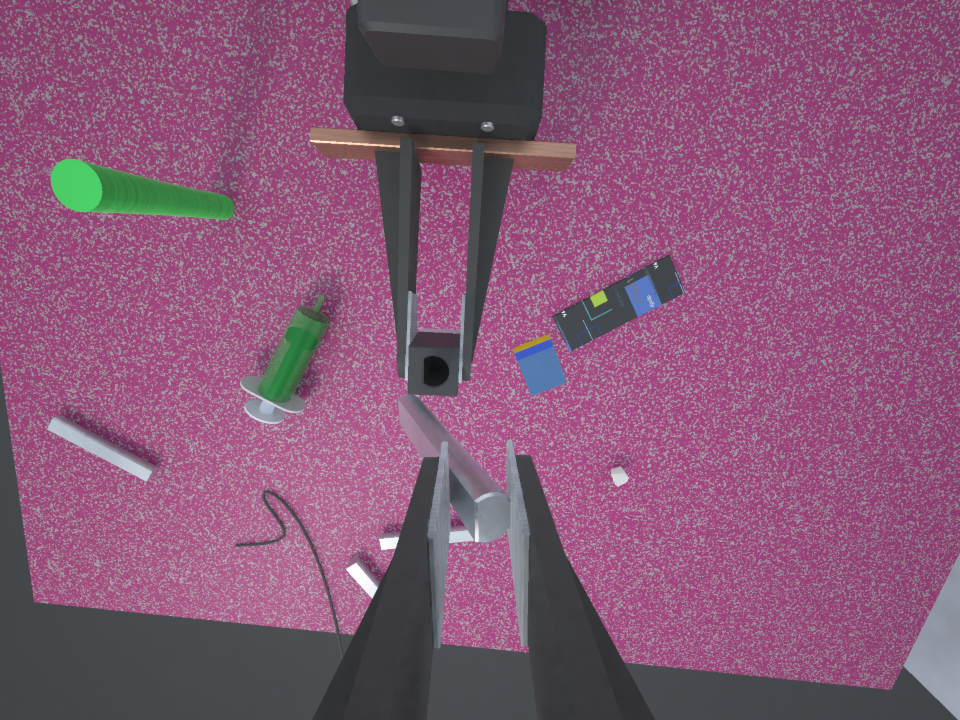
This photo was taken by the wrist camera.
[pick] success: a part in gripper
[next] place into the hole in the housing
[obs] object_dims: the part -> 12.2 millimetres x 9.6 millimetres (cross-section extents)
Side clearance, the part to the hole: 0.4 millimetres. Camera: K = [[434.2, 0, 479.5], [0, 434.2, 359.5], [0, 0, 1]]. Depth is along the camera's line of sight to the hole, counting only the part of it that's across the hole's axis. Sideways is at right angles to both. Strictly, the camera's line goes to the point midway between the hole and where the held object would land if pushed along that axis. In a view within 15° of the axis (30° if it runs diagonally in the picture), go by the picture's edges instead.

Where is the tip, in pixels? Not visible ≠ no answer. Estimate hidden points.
(407, 409)

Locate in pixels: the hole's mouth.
(433, 371)

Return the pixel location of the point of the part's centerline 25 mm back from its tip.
(425, 433)

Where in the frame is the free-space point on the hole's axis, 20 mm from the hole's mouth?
(428, 387)

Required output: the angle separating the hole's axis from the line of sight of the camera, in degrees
17

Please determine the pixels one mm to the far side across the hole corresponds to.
2.4

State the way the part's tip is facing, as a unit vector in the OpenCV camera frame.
[-0.38, -0.21, 0.90]

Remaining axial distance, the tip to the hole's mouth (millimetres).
15.9 mm

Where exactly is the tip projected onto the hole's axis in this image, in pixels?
(429, 383)

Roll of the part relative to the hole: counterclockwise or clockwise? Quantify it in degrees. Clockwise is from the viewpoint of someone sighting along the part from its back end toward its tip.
4 degrees counterclockwise

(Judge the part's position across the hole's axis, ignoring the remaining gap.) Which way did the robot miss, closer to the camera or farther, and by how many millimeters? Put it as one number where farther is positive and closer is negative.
+12.6 mm

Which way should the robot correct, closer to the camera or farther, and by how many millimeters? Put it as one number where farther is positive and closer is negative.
-12.6 mm

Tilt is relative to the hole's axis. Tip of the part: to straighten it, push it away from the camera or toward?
Toward

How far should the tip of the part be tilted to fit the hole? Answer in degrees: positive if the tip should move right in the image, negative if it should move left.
+20°

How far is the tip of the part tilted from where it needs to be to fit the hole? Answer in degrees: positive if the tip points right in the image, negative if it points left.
-20°
